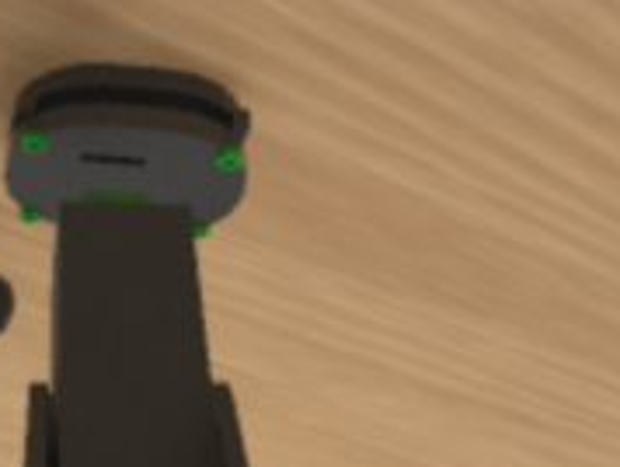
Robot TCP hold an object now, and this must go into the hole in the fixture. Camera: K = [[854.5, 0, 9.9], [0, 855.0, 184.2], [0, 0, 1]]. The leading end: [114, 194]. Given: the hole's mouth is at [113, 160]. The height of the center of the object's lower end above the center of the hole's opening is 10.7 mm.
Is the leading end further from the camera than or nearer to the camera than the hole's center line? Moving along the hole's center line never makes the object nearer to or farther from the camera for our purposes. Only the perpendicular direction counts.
nearer

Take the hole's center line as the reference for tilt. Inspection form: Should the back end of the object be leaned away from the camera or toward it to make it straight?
The back end should be leaned 6.1° away from the camera.

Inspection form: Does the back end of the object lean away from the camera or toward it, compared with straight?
The back end leans 6.1° toward the camera.

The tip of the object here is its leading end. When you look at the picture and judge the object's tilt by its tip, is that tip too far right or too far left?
The tip is too far left.

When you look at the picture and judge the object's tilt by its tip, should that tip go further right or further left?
The tip should go further right.

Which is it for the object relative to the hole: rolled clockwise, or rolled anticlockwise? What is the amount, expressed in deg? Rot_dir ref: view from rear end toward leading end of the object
anticlockwise, 0.1 degrees

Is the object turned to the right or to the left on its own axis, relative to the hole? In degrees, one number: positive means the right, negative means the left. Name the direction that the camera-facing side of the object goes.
-0.1

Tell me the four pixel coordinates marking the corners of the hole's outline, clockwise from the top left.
[82, 154], [145, 159], [143, 166], [81, 160]

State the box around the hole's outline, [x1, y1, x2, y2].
[81, 154, 145, 166]

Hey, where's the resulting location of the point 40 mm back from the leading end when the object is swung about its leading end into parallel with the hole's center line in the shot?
[105, 433]

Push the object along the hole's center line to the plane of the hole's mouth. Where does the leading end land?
[116, 141]
